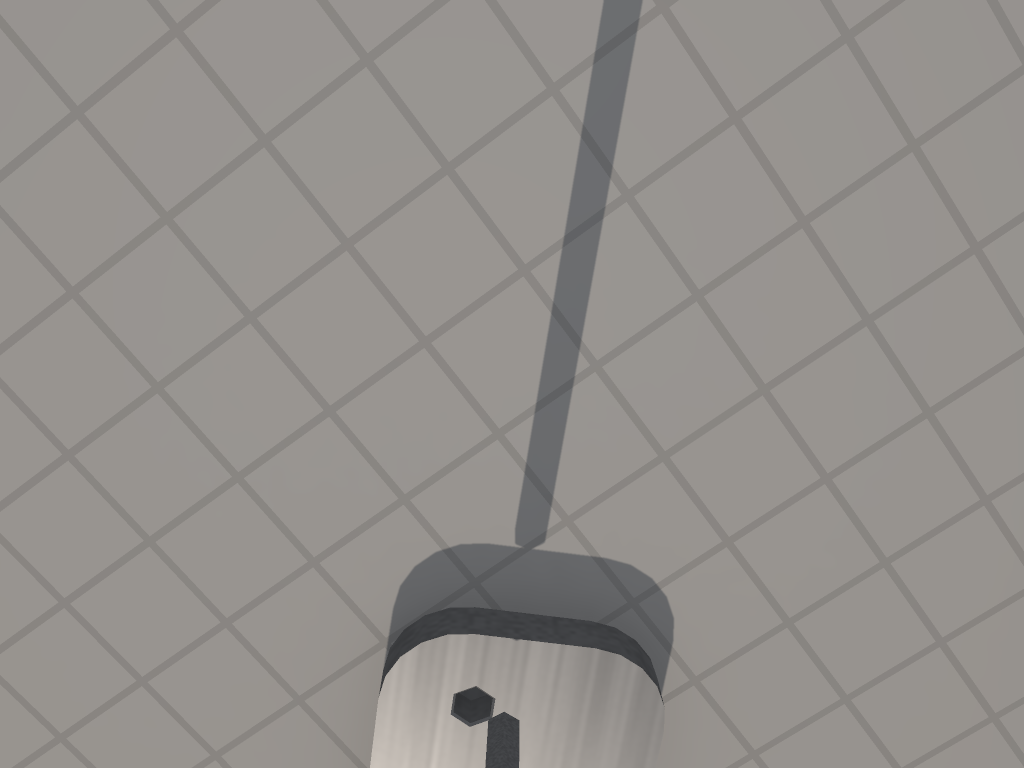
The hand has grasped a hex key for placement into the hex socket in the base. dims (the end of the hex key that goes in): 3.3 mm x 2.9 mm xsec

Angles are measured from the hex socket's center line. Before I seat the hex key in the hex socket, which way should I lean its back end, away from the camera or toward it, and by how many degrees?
Away from the camera, by 7 degrees.
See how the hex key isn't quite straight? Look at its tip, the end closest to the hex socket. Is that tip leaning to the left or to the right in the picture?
Right
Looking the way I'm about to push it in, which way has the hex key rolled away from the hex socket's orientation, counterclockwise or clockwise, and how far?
Counterclockwise, 7°.
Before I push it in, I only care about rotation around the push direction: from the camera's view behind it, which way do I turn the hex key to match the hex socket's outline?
Clockwise
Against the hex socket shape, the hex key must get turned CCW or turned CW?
CW
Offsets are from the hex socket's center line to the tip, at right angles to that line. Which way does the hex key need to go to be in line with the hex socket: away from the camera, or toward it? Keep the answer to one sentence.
It needs to go away from the camera.
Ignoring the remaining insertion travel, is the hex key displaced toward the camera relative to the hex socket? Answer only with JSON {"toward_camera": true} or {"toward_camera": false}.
{"toward_camera": true}
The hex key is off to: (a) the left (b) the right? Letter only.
b
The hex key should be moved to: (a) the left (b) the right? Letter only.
a
